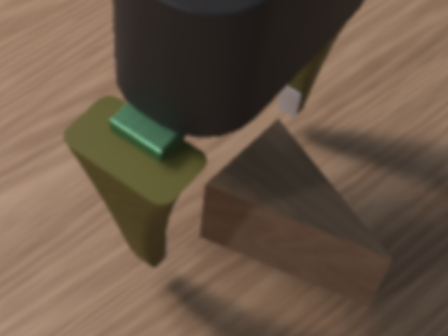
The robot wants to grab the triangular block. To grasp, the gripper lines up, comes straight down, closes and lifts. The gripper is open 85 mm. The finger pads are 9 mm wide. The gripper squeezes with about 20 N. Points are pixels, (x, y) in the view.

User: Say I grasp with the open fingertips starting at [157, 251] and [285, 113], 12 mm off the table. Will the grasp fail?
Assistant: Yes
